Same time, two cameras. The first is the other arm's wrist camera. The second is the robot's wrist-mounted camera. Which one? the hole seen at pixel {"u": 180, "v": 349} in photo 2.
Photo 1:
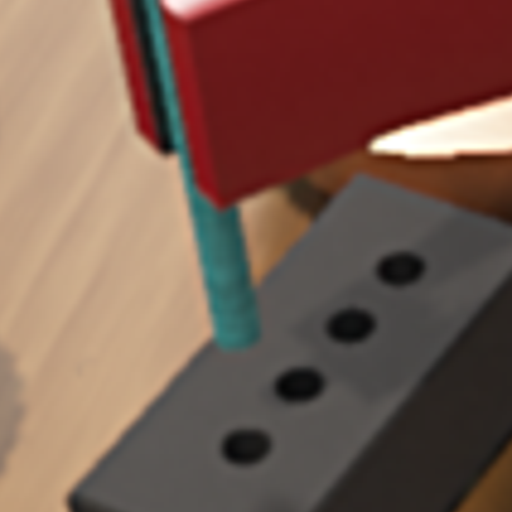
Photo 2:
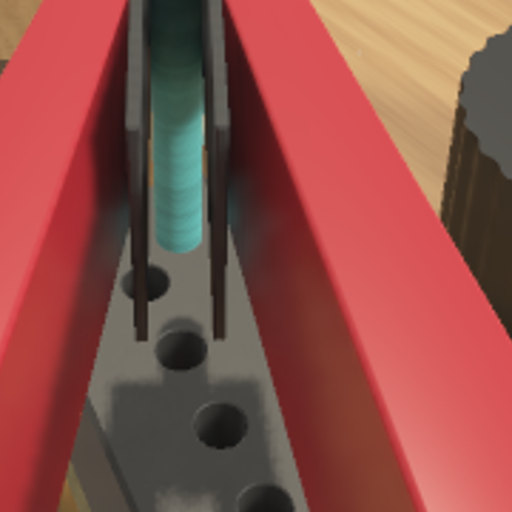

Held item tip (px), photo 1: (237, 334)
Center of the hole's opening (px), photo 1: (299, 384)
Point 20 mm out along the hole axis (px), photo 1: (275, 236)
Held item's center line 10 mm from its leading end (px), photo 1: (223, 257)
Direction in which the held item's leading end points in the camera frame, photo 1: [0.06, 0.59, 0.80]
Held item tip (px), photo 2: (178, 235)
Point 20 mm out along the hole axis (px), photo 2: (178, 213)
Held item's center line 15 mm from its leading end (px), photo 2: (177, 126)
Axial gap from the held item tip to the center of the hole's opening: 11 mm
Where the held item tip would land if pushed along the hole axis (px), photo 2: (179, 304)
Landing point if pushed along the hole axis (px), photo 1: (252, 411)
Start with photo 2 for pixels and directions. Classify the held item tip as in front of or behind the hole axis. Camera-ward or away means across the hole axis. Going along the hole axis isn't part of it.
Behind
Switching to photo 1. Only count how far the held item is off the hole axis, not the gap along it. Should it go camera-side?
No.
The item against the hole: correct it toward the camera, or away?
away
